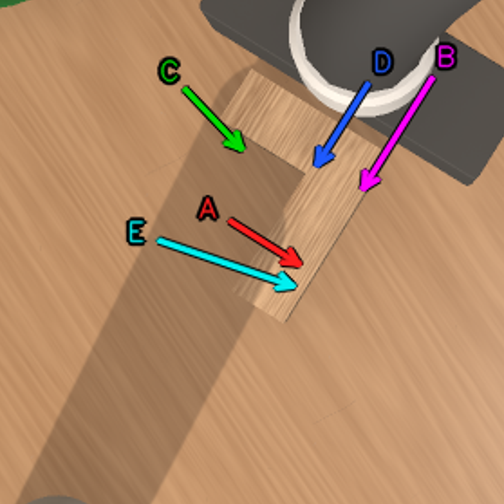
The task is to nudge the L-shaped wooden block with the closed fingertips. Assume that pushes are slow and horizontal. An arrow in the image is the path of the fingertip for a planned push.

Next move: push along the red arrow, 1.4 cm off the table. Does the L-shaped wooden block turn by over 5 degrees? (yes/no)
yes
